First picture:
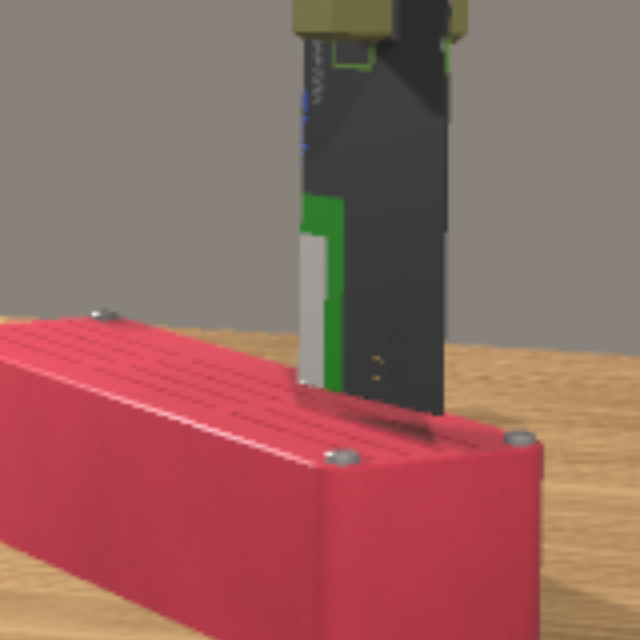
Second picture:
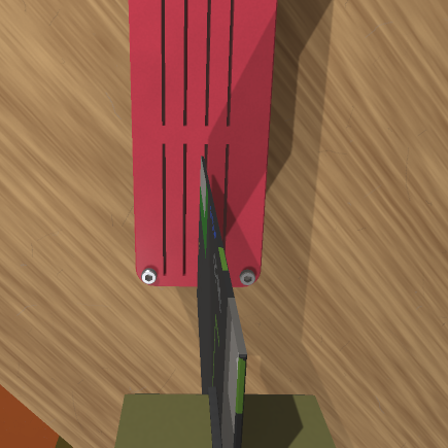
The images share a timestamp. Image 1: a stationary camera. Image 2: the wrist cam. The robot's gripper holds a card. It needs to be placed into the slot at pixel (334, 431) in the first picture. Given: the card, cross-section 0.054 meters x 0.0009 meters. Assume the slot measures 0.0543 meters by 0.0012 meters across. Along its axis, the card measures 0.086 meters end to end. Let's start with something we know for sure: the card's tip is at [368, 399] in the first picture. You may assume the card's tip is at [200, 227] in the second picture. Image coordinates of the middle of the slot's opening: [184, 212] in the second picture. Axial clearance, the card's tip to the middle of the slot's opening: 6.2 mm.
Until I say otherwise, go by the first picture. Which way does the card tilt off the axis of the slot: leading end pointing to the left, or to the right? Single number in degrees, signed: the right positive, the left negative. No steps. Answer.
0
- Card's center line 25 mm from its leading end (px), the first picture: [370, 271]
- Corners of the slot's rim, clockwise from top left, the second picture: [183, 146], [186, 146], [185, 273], [182, 273]
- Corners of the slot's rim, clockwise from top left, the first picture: [265, 410], [271, 410], [408, 453], [402, 454]
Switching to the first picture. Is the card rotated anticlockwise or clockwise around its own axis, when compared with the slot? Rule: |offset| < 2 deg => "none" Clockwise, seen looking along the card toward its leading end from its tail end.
none
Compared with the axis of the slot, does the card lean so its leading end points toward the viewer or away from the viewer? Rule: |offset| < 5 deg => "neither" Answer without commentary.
neither
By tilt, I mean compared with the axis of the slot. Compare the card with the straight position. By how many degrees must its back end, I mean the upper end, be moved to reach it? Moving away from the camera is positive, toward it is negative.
-2°
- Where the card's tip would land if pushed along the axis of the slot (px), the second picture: [199, 219]
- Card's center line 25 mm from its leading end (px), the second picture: [203, 265]
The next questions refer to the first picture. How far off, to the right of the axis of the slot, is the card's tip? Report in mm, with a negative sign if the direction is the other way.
+6.4
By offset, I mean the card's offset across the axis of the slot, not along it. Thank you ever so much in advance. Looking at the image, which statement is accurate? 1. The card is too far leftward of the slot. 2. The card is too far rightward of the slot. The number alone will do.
2
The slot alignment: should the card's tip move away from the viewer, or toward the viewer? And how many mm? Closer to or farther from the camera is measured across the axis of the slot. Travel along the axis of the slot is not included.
0.6 mm toward
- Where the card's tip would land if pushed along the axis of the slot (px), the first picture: [367, 431]
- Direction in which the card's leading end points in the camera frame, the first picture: [-0.02, 1.00, 0.06]
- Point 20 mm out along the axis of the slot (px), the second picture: [183, 239]
